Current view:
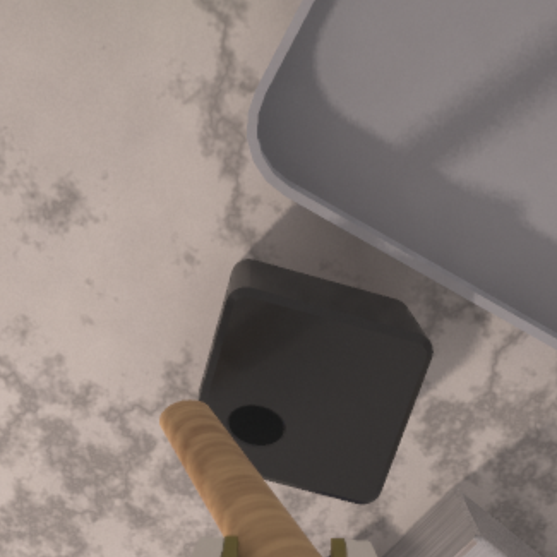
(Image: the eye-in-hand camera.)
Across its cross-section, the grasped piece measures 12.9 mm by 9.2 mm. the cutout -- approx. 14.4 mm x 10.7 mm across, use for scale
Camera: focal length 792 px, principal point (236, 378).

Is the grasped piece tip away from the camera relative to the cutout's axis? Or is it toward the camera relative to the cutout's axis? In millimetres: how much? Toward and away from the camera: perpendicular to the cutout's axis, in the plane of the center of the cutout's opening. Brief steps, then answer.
Leading end at (185, 417), cutout at (256, 426)
Gap along the axis ≈ 13.3 mm
Pushed straight in, it lands at (190, 397)
Its miss has a component of 20.9 px toward the camera
Scale that way ≈ 3.65 px/mm
Offset = 20.9 / 3.65 = 5.7 mm
So: 5.7 mm toward
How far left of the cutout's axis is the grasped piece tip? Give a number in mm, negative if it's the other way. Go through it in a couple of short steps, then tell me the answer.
Leading end at (185, 417), cutout at (256, 426)
Gap along the axis ≈ 13.3 mm
Pushed straight in, it lands at (190, 397)
Its miss has a component of 69.3 px left
Scale that way ≈ 3.94 px/mm
Offset = 69.3 / 3.94 = 17.6 mm
So: +17.6
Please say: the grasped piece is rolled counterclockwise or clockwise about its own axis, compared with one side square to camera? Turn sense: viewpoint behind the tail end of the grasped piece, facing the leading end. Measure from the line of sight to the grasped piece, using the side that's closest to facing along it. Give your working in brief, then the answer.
Across its leading end, its midline runs from (160, 420) to (209, 414)
Square to the camera, that would run from (164, 431) to (206, 403)
So it's rolled about 29° clockwise
So: clockwise
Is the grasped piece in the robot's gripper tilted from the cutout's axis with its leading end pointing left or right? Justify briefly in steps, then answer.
Leading end at (185, 417)
50 mm back along its center line: (254, 522)
If it were straight, that would be at (158, 525)
The difference has a component of 94.8 px right
At about 5.59 px/mm, that's 94.8 / 5.59 = 17.0 mm
Its tail end leans asin(17.0 / 50) = 20° that way, so its leading end points left
So: left
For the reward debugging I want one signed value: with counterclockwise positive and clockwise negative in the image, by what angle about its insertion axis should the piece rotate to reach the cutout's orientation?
-15°
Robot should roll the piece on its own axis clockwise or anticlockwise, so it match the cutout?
clockwise
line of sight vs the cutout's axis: 23°
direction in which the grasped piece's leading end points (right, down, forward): [-0.31, -0.34, 0.89]
